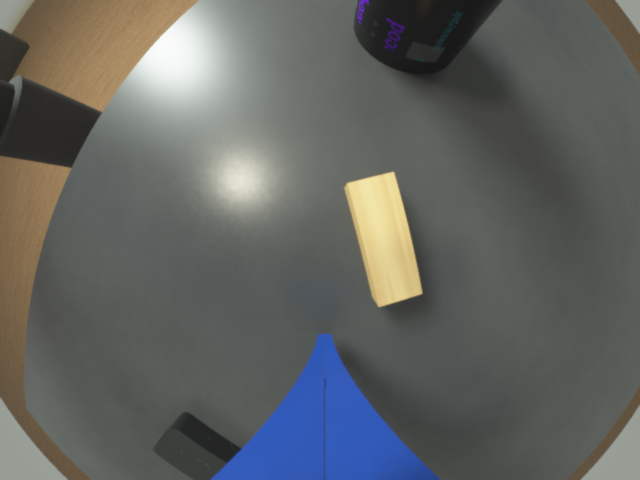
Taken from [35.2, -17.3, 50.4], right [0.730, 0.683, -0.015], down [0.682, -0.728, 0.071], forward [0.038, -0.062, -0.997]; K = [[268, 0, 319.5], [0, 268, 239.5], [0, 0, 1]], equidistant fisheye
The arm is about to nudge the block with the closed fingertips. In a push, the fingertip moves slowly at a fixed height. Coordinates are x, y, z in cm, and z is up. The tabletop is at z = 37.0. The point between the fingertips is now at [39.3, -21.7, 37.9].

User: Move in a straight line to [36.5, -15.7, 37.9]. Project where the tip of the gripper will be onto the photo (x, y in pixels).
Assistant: [367, 216]

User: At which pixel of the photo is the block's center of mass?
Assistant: [383, 239]

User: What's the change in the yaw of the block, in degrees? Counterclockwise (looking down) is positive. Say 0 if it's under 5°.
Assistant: -17

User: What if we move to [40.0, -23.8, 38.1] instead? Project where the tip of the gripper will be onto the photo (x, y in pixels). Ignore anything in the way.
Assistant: [306, 375]

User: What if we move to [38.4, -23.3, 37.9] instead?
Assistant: [289, 350]
